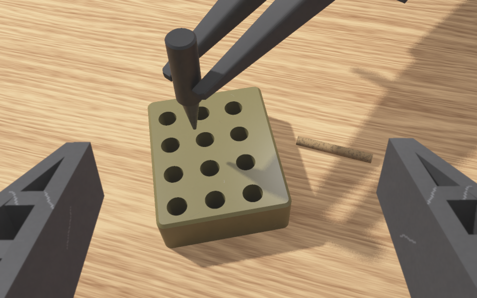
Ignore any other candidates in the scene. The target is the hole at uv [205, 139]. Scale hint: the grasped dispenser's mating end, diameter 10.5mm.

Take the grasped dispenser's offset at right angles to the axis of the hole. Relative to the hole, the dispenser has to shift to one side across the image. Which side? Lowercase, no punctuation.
right
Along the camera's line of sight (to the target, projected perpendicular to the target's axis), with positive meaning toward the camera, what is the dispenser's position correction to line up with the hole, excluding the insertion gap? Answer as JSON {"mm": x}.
{"mm": -8.0}
